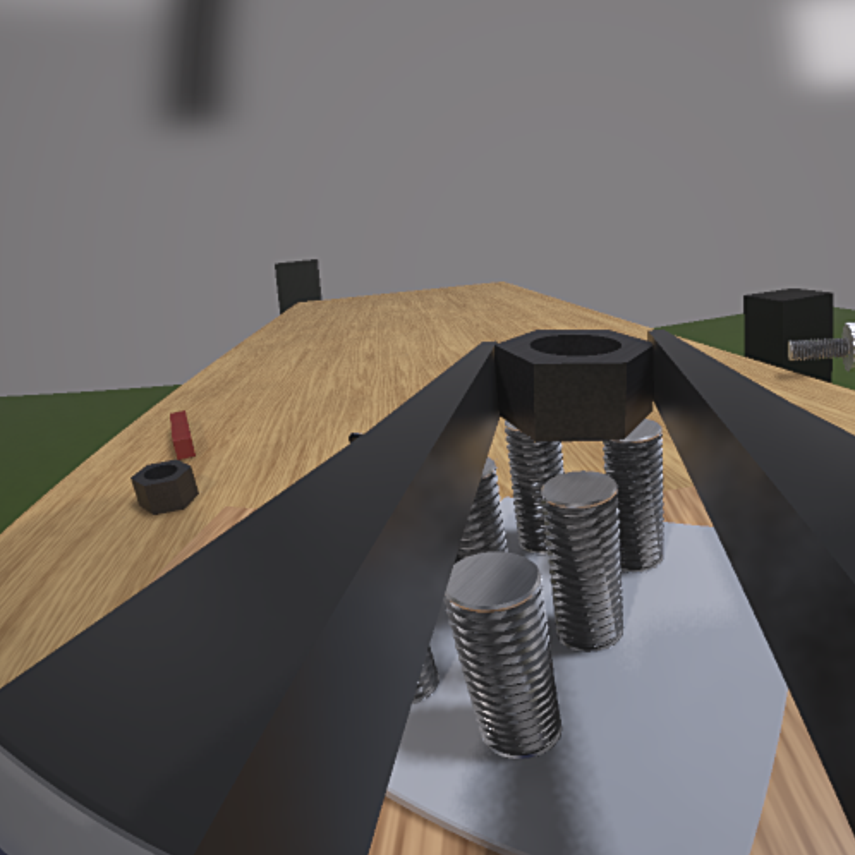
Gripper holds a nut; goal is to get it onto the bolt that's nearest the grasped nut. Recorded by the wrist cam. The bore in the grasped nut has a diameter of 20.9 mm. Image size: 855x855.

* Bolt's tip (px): [579, 486]
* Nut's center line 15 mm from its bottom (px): [575, 352]
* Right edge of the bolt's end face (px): [614, 483]

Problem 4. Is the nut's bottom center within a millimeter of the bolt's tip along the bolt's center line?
No
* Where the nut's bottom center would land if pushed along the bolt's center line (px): [581, 492]

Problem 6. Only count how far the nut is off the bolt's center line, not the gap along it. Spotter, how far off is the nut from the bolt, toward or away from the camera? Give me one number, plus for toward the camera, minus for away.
+3 mm

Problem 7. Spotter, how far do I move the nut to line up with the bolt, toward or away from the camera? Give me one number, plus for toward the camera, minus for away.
-3 mm

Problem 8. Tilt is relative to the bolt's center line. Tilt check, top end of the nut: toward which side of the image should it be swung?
Left

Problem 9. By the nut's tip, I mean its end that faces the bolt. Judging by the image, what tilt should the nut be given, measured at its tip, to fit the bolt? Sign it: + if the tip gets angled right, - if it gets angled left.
4°

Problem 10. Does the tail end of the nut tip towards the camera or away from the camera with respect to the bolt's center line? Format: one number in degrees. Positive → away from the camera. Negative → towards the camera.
-1
